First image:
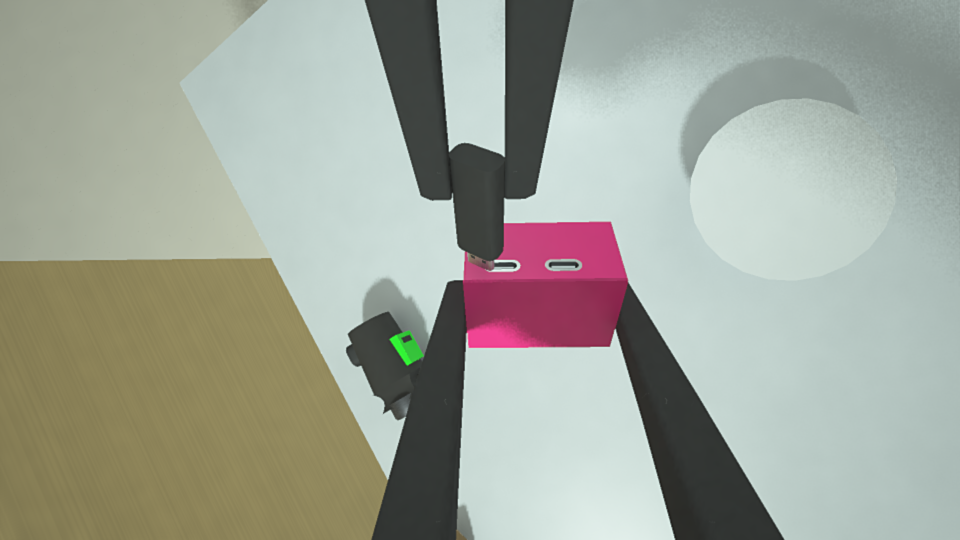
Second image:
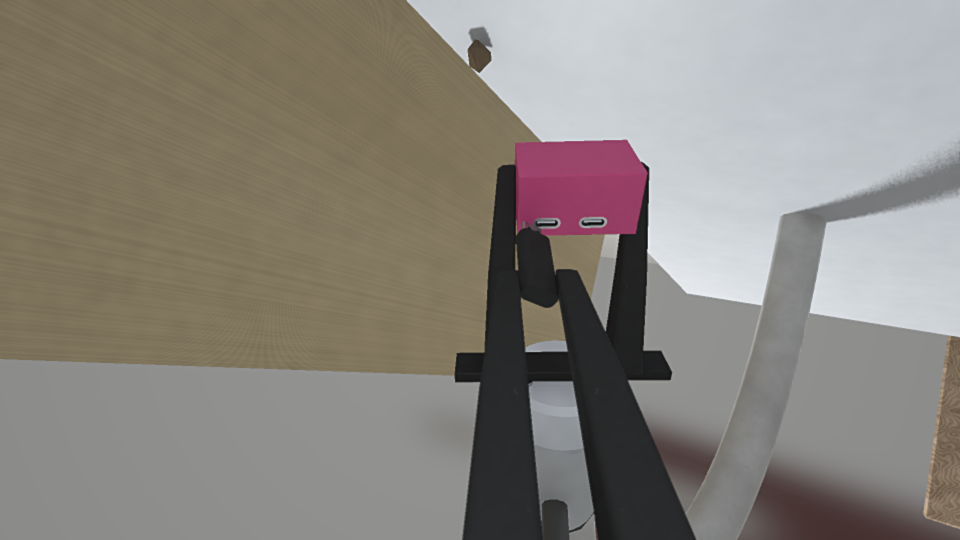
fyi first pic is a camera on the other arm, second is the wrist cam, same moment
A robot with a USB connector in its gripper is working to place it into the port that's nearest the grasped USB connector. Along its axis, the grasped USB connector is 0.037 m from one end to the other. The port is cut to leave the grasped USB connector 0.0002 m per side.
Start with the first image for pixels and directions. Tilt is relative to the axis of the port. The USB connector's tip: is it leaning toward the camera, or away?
away
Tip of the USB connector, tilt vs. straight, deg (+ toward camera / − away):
-6°
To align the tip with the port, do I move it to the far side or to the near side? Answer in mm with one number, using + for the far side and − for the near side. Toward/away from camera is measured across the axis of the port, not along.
0.5
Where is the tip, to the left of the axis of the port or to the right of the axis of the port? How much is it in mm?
5.9 mm left
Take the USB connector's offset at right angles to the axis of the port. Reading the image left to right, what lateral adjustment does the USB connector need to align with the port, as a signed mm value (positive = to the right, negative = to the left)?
+5.9 mm
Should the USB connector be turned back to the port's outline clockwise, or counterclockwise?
counterclockwise
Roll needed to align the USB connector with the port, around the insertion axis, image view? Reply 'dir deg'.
ccw 31
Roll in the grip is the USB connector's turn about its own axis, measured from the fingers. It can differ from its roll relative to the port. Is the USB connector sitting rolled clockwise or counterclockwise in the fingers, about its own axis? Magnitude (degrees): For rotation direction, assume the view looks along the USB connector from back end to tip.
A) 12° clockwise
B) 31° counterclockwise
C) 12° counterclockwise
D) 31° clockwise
D
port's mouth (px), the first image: (501,265)
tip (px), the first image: (481,264)
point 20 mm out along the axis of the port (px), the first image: (502,209)
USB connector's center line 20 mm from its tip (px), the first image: (478,212)
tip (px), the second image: (531,226)
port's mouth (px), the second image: (546,223)
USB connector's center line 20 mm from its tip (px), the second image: (535,261)
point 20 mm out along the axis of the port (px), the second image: (552,253)
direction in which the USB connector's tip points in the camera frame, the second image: [0.01, -0.68, 0.74]
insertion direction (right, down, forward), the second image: [0.01, -0.60, 0.80]
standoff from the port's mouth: 1.3 mm
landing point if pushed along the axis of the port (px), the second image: (531,224)
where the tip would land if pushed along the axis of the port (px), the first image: (481,267)
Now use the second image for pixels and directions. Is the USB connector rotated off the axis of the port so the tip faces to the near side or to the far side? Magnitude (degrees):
6° to the near side
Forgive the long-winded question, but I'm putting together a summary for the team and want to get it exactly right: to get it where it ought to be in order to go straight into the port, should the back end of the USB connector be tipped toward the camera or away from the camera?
Toward
